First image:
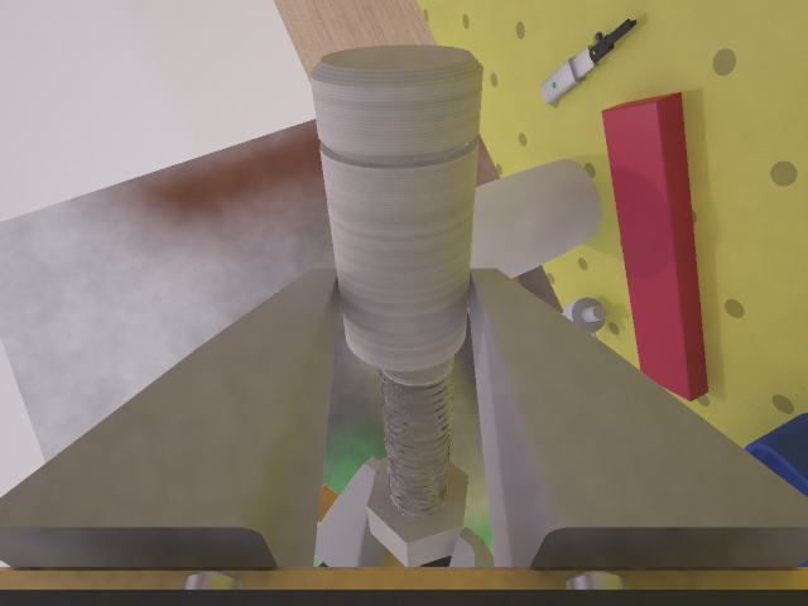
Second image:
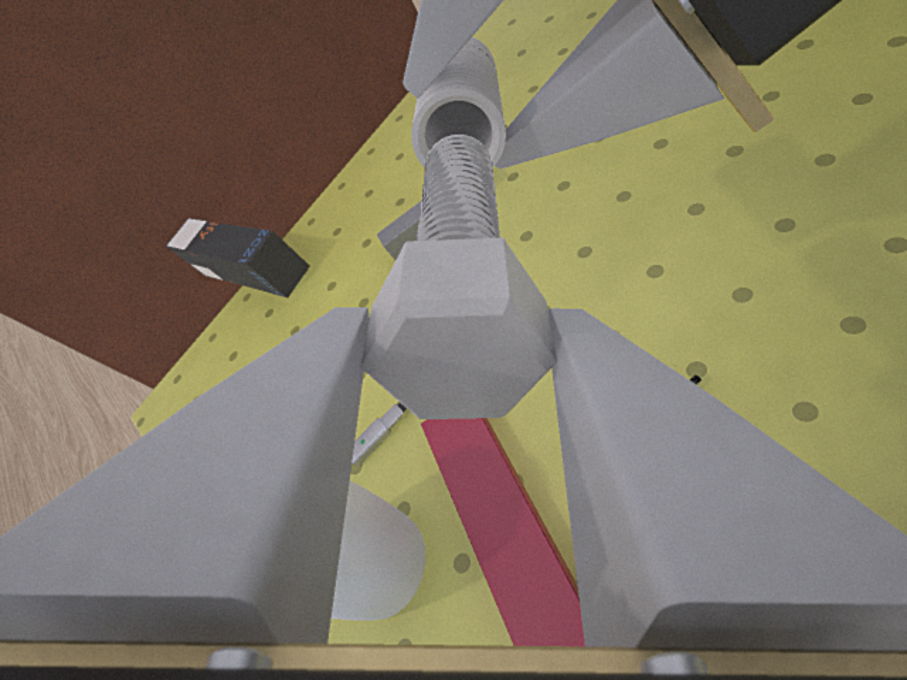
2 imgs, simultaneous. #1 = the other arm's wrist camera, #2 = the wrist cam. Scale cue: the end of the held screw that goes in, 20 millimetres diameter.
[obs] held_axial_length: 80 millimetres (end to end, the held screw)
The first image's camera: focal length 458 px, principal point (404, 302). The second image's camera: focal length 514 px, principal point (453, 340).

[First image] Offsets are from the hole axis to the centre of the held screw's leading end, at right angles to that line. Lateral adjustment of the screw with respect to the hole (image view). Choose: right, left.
Left

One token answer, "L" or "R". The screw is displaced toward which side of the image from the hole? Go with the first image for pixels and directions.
R

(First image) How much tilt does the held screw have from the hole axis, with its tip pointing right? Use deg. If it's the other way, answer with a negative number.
0

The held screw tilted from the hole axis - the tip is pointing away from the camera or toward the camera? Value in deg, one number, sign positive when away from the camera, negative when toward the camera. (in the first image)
0

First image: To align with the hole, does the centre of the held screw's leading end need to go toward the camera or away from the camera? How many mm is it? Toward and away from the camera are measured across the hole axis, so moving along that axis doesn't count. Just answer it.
toward, 2.6 mm

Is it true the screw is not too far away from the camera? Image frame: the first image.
No

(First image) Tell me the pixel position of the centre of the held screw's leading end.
(416, 355)

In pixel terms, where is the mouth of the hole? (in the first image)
(405, 328)

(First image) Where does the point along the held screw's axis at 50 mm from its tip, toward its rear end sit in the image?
(418, 470)

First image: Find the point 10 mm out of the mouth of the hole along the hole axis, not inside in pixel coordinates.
(406, 359)

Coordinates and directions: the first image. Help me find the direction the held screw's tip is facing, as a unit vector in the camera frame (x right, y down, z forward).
[-0.03, -0.80, -0.59]

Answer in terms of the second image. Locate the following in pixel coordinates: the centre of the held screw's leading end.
(458, 166)

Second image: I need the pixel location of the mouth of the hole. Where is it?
(458, 138)

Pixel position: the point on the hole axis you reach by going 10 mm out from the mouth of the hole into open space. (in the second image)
(458, 153)

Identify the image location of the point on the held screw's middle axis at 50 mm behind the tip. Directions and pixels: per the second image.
(458, 270)

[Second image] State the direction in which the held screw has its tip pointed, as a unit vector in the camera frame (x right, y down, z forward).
[0.01, -0.70, 0.71]

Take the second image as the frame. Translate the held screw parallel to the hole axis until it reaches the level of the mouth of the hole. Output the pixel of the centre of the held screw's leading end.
(458, 149)

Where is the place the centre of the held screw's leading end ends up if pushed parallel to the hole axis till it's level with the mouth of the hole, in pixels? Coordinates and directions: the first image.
(415, 321)

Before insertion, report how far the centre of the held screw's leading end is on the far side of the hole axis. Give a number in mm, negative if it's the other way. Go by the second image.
3.6

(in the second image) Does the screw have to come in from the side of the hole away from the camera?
Yes
